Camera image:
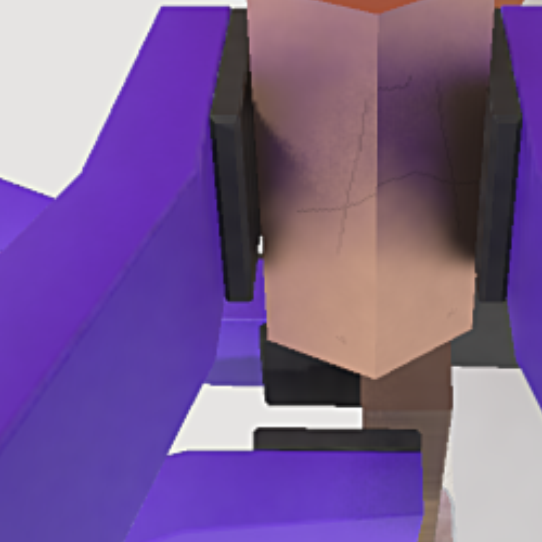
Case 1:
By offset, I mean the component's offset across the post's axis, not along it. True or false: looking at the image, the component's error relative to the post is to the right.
False
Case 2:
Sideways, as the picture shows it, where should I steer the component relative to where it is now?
Further right
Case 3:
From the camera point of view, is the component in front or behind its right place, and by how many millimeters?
Behind, 1.1 mm
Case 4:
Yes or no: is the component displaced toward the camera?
No
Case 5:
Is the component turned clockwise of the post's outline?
Yes.
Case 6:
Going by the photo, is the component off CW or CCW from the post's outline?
It's off 25.6° CW.
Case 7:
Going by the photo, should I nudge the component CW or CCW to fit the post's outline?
Nudge it 25.6° CCW.
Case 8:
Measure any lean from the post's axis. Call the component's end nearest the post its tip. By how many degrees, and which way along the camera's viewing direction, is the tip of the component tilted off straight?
20.3° toward the camera
